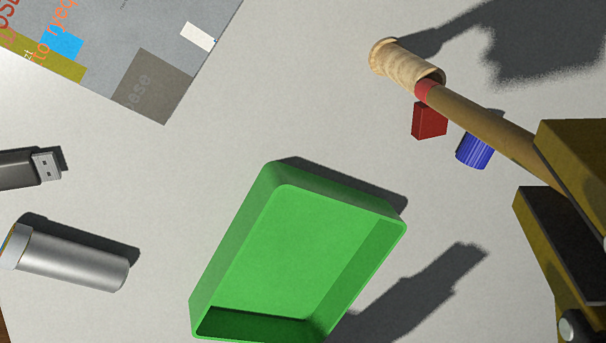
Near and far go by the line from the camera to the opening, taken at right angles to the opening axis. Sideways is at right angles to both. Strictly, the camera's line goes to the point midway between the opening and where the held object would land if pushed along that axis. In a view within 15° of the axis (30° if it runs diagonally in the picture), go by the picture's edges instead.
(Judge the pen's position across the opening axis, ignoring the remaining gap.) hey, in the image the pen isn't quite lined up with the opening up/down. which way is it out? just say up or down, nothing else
down
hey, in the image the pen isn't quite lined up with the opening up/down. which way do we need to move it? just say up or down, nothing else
up
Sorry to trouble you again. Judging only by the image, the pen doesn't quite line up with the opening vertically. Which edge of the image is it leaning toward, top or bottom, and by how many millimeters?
Bottom, 3.1 mm
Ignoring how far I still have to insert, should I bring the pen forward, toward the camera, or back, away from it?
I should bring it back.
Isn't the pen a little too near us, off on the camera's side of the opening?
Yes
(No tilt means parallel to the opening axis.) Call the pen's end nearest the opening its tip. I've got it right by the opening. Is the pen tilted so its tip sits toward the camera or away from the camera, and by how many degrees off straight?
Tip away from the camera, 8.8°
